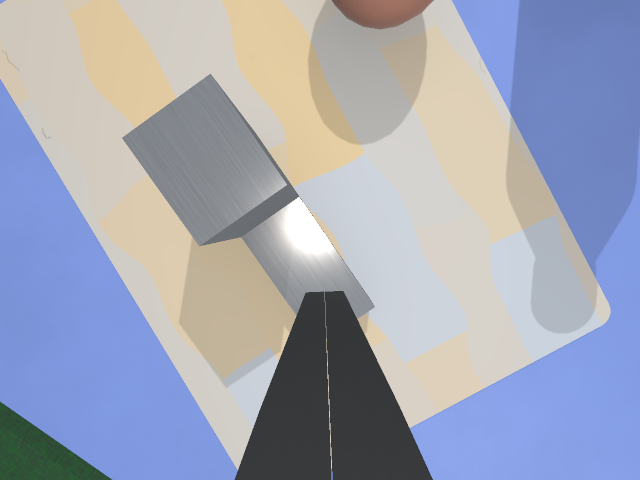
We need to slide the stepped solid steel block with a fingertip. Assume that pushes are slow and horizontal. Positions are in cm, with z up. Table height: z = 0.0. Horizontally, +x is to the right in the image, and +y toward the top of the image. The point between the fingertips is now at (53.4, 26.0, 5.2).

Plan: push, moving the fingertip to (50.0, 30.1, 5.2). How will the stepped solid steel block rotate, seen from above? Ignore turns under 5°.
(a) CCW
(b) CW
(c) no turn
c

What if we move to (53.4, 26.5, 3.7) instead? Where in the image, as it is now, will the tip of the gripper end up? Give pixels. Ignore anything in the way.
(324, 278)

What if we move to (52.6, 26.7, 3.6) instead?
(307, 274)
